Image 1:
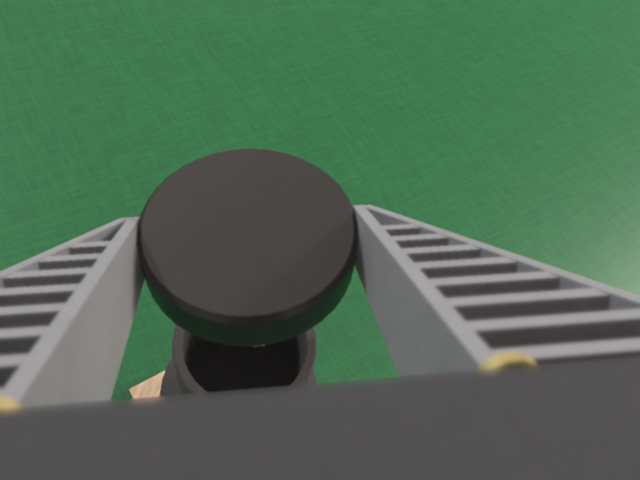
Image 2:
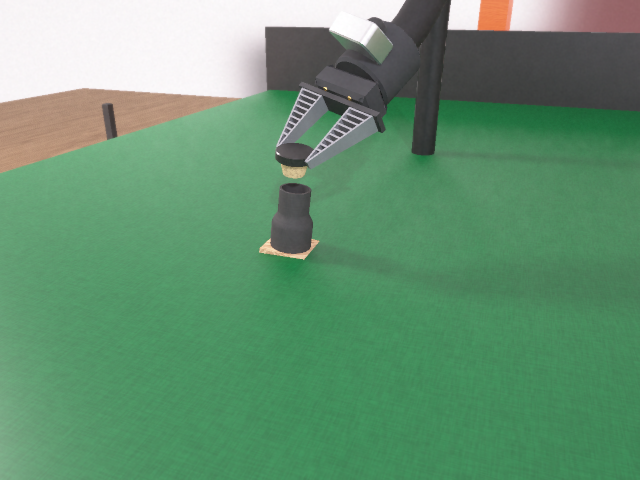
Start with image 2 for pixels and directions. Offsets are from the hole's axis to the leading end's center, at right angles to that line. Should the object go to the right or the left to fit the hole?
It should go to the right.

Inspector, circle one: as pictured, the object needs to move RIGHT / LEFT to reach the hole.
Right

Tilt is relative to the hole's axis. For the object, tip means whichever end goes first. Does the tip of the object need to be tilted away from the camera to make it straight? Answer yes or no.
no

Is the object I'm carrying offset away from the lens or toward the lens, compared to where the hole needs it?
It's offset toward the lens.

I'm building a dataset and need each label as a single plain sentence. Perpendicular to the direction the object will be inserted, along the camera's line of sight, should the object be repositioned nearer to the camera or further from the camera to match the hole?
It should be repositioned further from the camera.

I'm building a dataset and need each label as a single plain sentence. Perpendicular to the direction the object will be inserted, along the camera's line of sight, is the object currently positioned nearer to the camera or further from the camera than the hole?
It is positioned nearer to the camera.
